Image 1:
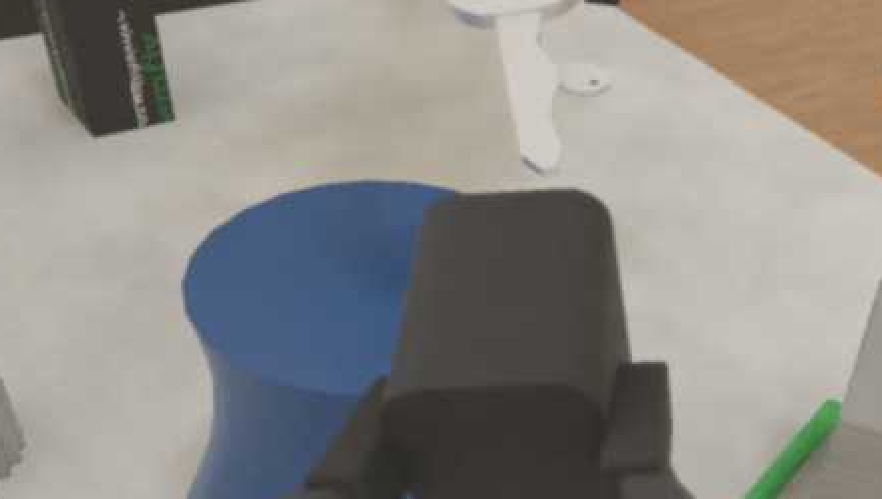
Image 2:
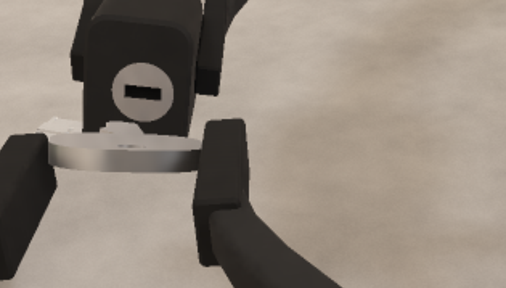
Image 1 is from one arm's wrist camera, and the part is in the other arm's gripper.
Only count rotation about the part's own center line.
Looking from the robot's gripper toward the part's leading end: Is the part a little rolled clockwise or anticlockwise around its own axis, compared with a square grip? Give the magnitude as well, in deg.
7.2° clockwise
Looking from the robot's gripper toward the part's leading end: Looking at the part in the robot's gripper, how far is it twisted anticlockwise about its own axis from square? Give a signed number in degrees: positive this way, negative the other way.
-7.2
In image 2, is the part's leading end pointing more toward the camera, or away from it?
Away
